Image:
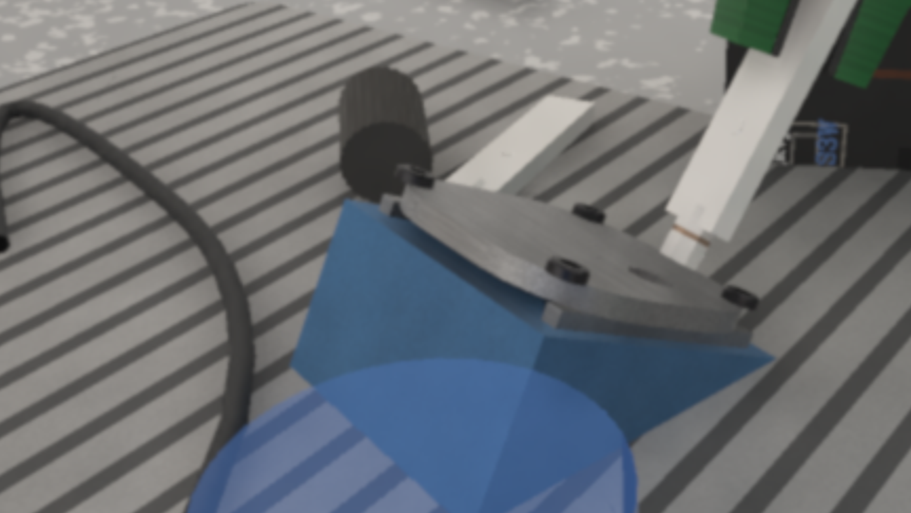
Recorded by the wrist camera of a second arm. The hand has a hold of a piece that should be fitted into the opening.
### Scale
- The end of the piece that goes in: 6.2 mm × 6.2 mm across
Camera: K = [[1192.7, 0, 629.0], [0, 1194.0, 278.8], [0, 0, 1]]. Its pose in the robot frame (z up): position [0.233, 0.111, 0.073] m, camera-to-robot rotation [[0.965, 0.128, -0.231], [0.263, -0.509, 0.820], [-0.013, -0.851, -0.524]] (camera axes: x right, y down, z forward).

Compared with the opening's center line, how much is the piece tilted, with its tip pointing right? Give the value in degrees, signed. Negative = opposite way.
-6

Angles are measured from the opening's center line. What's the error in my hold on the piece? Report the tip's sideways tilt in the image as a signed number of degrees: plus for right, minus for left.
-6°

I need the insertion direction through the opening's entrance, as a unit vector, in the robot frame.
[-0.27, -0.40, -0.87]

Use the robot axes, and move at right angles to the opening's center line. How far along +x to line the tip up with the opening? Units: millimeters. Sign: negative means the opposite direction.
-2

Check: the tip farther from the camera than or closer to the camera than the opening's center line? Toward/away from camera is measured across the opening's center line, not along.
Farther

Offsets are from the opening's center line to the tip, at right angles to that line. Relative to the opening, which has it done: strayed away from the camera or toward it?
away

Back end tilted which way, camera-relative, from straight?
Away from the camera.

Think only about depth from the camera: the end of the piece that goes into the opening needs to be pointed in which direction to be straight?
Away from the camera

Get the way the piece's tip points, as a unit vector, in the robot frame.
[-0.35, -0.52, -0.78]
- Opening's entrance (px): (649, 276)
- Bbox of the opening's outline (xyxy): [628, 267, 671, 286]
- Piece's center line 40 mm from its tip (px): (801, 26)
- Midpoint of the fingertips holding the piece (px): (787, 60)
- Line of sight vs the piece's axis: 89°
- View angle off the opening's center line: 79°
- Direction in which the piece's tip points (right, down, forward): [-0.46, 0.88, 0.06]
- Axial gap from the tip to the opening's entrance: 3 mm
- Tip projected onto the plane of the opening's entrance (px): (670, 279)
